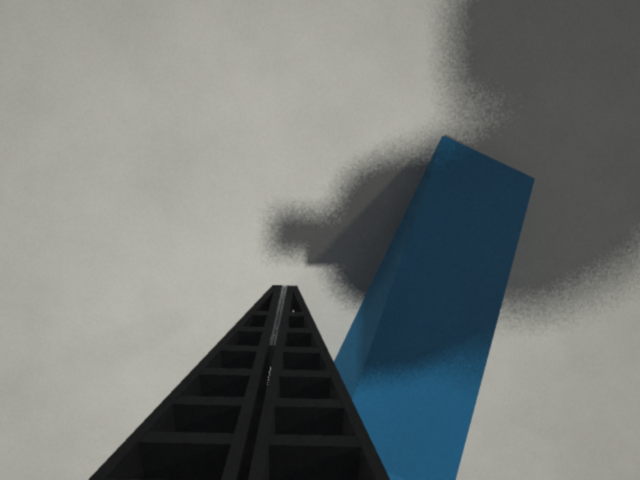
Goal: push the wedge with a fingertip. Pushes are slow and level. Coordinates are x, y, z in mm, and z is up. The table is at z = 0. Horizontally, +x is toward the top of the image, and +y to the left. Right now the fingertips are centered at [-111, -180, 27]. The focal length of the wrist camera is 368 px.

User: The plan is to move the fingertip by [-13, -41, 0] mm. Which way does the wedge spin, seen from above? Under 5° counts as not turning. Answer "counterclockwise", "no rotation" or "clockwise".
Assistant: no rotation

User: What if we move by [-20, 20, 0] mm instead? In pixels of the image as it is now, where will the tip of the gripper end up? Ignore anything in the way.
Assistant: [229, 349]

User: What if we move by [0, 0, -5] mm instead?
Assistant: [286, 289]
